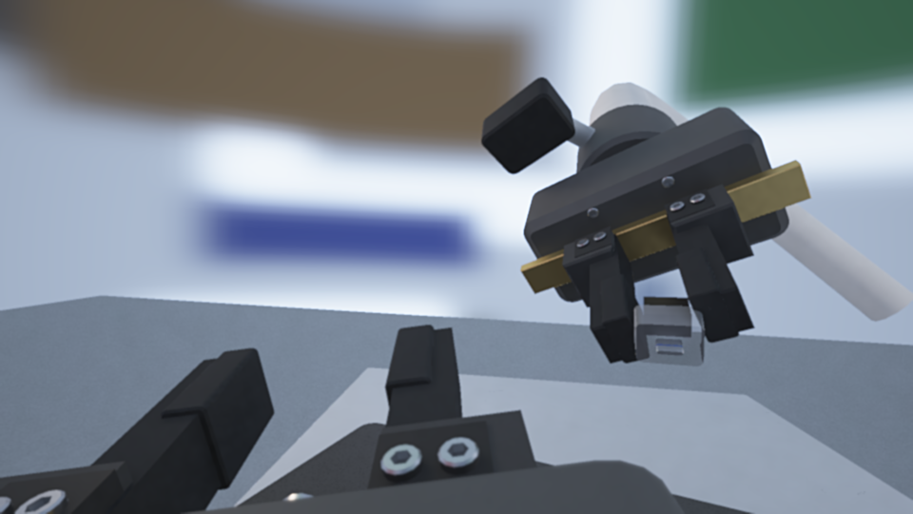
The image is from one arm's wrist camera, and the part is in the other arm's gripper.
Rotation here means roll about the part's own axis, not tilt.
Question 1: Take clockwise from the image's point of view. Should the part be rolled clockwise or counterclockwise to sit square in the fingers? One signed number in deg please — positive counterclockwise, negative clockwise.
20.8

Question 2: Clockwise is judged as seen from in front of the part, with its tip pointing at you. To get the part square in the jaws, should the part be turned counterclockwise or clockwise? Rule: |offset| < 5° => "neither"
Counterclockwise

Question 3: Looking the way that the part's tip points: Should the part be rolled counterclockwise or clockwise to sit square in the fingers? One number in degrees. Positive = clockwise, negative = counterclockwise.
20.8
